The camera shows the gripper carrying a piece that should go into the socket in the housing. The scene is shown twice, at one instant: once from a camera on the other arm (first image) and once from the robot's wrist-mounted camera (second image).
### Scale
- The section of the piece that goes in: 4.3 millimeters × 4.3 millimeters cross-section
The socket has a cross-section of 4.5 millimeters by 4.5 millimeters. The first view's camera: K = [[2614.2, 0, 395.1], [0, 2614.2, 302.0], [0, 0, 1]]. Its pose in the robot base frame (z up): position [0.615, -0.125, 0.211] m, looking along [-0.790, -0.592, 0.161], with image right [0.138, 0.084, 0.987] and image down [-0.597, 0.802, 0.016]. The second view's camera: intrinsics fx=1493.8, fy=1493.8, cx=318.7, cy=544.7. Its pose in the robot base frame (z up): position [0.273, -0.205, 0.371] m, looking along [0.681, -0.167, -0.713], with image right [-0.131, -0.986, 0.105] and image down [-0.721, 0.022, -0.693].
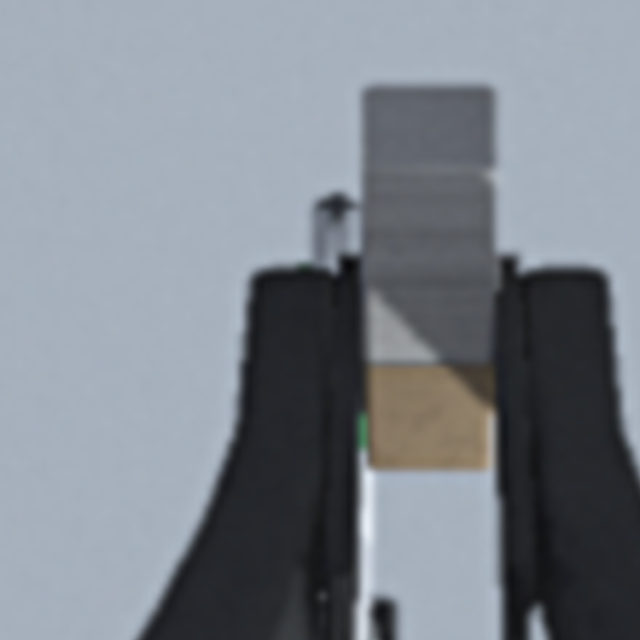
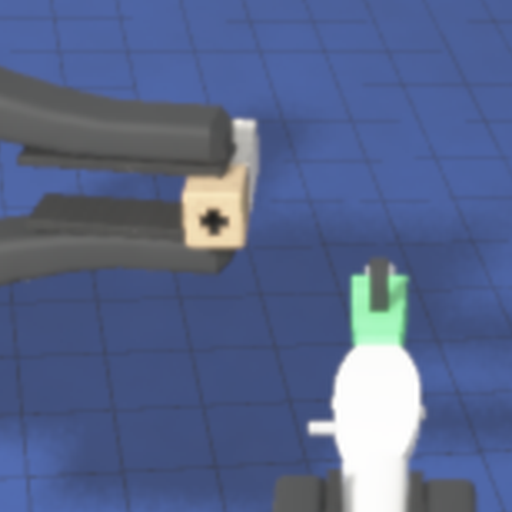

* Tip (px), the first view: (337, 204)
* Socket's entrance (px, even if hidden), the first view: (429, 431)
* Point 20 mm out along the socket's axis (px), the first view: (429, 613)
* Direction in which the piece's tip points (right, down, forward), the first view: [-0.01, -0.73, -0.68]
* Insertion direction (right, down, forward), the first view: [-0.01, -0.73, -0.68]
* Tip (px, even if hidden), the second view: (380, 268)
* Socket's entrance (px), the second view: (213, 221)
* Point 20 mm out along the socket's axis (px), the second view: (199, 285)
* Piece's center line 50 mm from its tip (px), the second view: (376, 455)
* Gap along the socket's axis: 0.01 cm
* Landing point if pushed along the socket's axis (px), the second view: (380, 267)
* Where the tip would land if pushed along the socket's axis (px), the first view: (337, 203)
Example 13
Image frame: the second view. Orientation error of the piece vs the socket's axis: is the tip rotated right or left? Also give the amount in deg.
0 degrees
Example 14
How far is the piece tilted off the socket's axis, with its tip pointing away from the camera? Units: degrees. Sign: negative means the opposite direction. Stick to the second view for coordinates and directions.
0
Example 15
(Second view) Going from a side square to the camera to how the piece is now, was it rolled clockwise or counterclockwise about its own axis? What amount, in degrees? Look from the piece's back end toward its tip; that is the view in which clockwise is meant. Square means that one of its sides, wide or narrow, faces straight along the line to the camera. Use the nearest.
Unclear from this view: probably between 3 degrees clockwise and 27 degrees counterclockwise. A closer look or another angle would help.
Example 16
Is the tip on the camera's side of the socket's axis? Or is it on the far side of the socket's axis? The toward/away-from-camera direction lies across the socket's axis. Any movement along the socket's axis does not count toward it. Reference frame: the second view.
Far side
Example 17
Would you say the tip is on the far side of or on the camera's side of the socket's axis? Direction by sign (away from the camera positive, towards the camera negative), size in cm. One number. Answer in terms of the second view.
0.41
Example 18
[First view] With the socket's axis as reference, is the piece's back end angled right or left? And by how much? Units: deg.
Unclear from this view: probably between 20 degrees left and 12 degrees right. I'd look again from closer, or from another side.
